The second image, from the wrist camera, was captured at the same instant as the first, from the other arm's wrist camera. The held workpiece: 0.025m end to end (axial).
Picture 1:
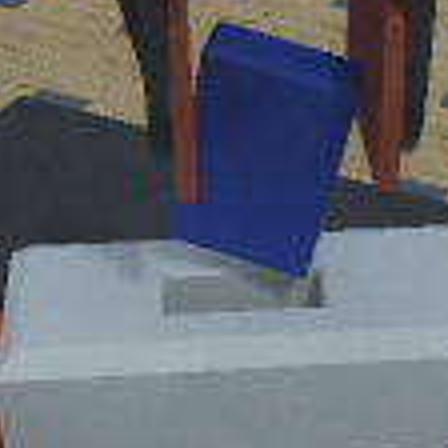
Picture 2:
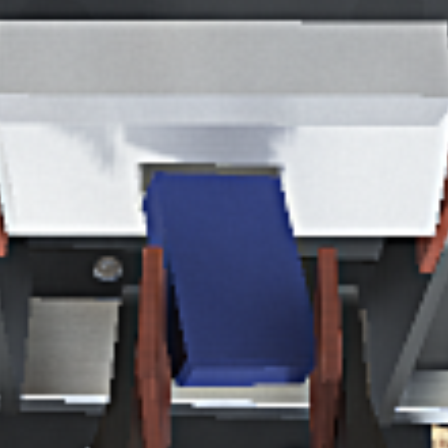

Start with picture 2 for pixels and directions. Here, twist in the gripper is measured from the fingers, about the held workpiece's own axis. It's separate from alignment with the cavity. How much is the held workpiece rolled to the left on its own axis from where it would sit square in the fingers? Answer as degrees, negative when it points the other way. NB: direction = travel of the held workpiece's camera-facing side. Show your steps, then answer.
Across its tip, its midline runs from (153, 182) to (265, 186)
Square in the fingers, that would run from (151, 193) to (268, 176)
So it's rolled about 18° to the right
Answer: -18

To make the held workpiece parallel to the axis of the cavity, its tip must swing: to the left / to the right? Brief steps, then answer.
Tip at (210, 184)
20 mm back along its center line: (240, 333)
If it were straight, that would be at (206, 317)
The difference has a component of 34.9 px to the right
At about 9.21 px/mm, that's 34.9 / 9.21 = 3.8 mm
Its rear end leans asin(3.8 / 20) = 11° that way, so its tip points to the left
Answer: Right

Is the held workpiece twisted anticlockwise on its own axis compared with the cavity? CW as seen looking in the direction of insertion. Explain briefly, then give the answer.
Across its tip, its midline runs from (153, 182) to (265, 186)
Matched to the cavity, that would run from (151, 192) to (268, 176)
So it's rolled about 17° clockwise
Answer: No

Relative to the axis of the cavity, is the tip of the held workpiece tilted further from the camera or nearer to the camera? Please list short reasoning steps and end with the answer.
Tip at (210, 184)
20 mm back along its center line: (240, 333)
If it were straight, that would be at (206, 317)
The difference has a component of 19.6 px further from the camera
At about 5.72 px/mm, that's 19.6 / 5.72 = 3.4 mm
Its rear end leans asin(3.4 / 20) = 10° that way, so its tip points nearer to the camera
Answer: Nearer

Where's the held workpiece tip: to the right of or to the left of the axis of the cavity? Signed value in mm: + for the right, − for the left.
0.0

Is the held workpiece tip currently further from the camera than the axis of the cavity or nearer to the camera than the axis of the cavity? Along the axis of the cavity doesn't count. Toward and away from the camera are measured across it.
Nearer

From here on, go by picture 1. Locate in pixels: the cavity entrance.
(243, 288)

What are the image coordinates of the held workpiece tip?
(242, 245)

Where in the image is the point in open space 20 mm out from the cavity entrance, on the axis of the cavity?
(238, 124)

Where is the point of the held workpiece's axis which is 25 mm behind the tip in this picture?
(287, 57)

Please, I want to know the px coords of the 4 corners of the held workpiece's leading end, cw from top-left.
(186, 215), (307, 251), (299, 277), (176, 239)

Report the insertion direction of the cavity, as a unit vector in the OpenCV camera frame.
[0.01, 0.79, 0.61]

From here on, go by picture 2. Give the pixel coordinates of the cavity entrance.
(209, 188)

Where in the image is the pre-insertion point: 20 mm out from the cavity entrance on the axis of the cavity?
(206, 316)

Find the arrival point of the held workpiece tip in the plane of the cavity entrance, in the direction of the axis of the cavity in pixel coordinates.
(210, 166)

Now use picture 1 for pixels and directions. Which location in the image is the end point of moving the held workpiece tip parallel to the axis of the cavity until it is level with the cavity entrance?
(243, 269)
